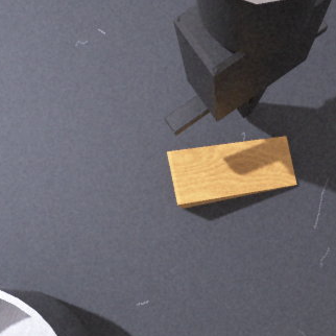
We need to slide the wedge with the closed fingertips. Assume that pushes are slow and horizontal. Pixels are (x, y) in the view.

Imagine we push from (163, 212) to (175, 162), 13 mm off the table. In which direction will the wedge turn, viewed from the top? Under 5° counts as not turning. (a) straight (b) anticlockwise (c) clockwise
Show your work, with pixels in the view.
In the view, it goes mostly up.
The center of mass is at (218, 173).
The push's line passes left of the center of mass.
Pushing up, left of the center of mass, turns it clockwise.
Answer: c
